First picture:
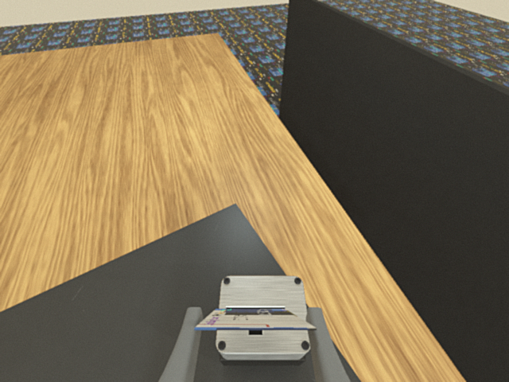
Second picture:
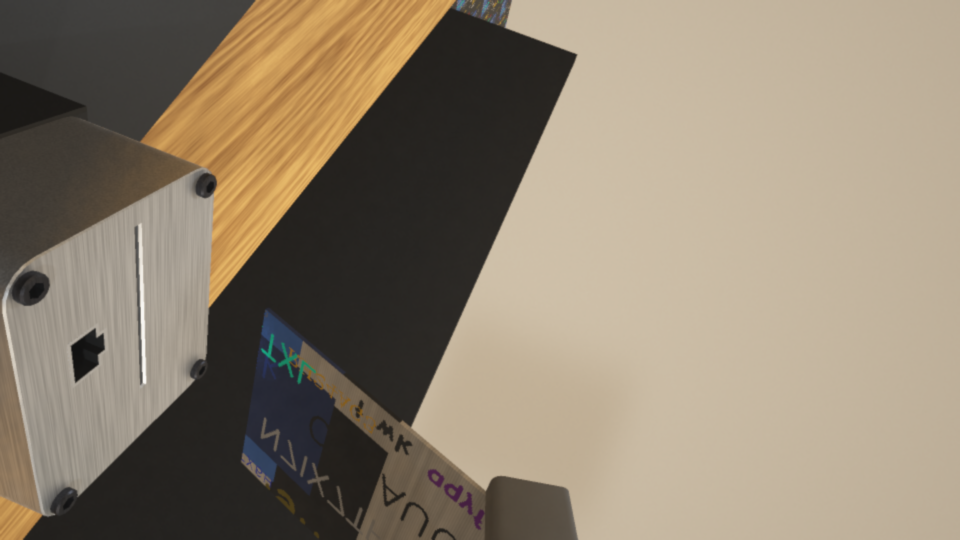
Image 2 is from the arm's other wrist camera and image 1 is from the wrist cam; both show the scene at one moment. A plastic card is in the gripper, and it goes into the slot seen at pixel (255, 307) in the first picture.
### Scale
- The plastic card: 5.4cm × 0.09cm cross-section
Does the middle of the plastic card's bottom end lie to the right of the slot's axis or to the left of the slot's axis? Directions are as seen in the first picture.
Left
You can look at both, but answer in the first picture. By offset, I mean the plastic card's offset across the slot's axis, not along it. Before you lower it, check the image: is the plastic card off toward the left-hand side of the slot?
Yes
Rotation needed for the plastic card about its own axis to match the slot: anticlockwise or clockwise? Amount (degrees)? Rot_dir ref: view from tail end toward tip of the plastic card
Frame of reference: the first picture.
0°
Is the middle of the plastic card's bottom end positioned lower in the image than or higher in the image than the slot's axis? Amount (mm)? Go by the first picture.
Lower, 12.3 mm
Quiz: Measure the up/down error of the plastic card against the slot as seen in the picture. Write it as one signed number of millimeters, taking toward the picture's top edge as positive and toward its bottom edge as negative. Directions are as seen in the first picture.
-12.3 mm
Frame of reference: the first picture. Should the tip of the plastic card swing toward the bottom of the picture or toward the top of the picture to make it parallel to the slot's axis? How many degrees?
Down, 20°
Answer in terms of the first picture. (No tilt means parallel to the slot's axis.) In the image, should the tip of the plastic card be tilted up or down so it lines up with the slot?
down
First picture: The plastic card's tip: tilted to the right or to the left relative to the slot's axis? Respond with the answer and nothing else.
Left
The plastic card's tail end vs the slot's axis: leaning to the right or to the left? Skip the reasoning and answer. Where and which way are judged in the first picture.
Right
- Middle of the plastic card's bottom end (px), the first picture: (251, 309)
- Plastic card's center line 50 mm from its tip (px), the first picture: (253, 318)
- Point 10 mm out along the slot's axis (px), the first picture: (255, 304)
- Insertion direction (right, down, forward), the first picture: [0.00, 0.66, 0.75]
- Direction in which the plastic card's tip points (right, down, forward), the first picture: [-0.04, 0.36, 0.93]
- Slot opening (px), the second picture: (140, 313)
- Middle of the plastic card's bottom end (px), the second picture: (253, 392)
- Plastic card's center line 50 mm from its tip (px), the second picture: (407, 535)
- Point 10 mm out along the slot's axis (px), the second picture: (175, 327)
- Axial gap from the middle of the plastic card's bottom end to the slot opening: 39.8 mm
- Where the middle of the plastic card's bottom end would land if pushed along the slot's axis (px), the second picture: (104, 330)
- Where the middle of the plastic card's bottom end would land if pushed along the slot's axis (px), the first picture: (251, 322)
